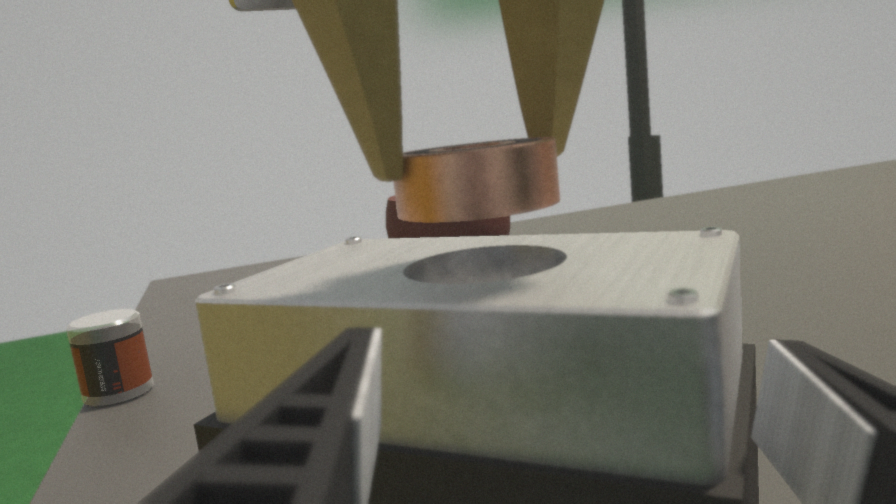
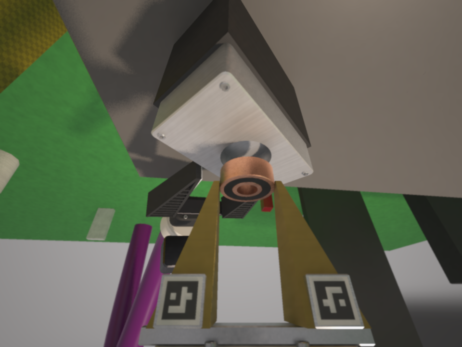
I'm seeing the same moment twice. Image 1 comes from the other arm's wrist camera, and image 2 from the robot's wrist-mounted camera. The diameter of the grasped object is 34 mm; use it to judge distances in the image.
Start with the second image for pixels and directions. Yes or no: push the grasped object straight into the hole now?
Yes. It's lined up and straight, so guide it straight in.
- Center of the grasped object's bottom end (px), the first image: [478, 207]
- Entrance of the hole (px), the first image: [484, 262]
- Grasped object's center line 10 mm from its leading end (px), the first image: [473, 159]
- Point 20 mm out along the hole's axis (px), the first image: [474, 168]
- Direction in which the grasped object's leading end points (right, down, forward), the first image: [0.11, 0.98, 0.19]
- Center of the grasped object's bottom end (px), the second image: [246, 172]
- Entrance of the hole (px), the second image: [245, 158]
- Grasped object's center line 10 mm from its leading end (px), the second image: [247, 186]
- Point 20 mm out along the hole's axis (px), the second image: [246, 183]
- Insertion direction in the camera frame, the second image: [0.00, -0.83, 0.55]
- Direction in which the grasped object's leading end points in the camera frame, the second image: [0.00, -0.83, 0.55]
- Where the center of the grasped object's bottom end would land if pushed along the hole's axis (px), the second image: [245, 158]
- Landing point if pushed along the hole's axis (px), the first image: [484, 262]
